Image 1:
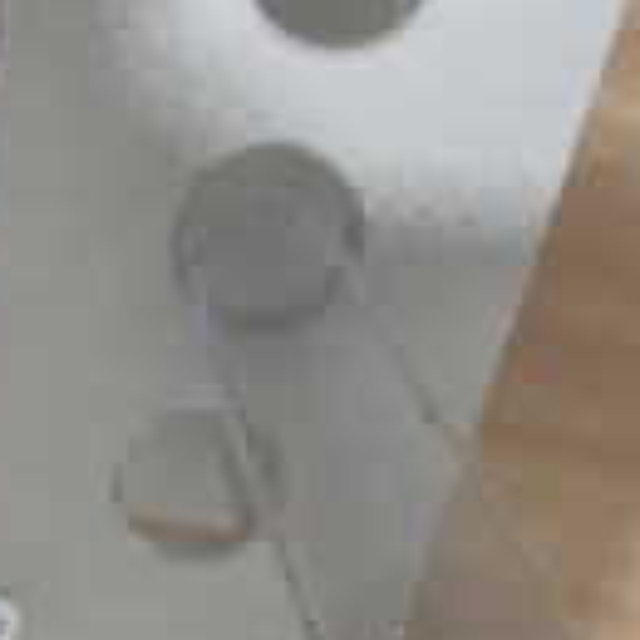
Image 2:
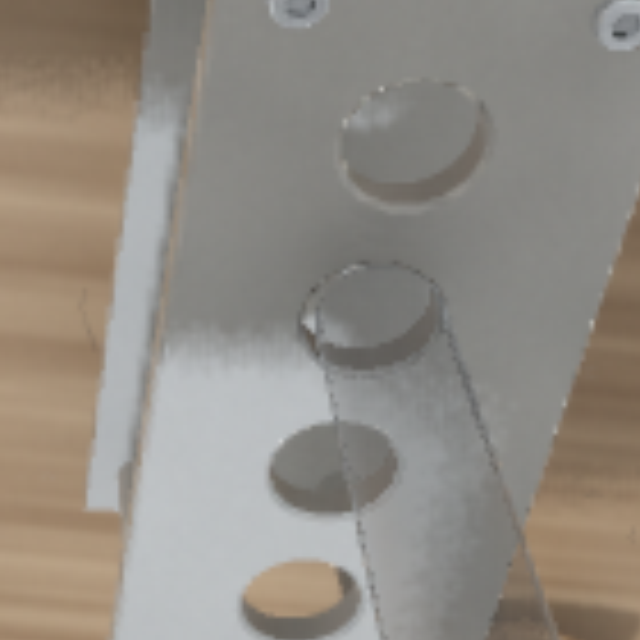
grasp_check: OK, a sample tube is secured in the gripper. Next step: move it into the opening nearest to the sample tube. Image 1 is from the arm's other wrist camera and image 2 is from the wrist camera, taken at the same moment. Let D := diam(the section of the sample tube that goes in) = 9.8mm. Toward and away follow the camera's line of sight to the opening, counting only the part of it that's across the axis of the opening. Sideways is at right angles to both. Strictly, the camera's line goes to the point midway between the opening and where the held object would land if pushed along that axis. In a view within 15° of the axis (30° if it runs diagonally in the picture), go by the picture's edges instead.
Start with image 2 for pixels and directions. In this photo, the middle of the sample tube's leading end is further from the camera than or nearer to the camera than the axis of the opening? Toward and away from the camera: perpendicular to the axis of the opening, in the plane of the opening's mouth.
Nearer
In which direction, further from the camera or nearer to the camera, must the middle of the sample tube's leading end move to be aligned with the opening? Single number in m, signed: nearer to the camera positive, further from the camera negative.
-0.0020
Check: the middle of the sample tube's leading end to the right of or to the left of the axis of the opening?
Right
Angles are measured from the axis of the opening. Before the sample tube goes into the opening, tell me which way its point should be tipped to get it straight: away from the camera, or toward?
Toward
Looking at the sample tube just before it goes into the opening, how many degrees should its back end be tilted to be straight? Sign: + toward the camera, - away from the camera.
-3.3°
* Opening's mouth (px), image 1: (268, 241)
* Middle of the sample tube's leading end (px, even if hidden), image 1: (266, 284)
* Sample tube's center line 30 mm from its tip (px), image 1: (385, 534)
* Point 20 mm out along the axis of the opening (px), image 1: (328, 362)
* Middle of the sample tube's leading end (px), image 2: (378, 312)
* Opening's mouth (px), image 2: (371, 321)
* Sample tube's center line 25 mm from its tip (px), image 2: (443, 550)
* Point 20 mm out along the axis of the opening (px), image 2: (429, 511)
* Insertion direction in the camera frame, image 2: [0.00, -0.53, 0.85]
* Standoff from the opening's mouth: 0.0016 m
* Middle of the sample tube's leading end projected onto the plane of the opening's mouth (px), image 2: (374, 300)
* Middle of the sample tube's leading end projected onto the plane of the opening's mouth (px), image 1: (262, 276)
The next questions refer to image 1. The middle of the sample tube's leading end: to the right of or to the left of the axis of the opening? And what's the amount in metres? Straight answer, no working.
Left, 0.0011 m
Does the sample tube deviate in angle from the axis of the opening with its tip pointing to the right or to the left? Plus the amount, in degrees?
Left, 0.3°
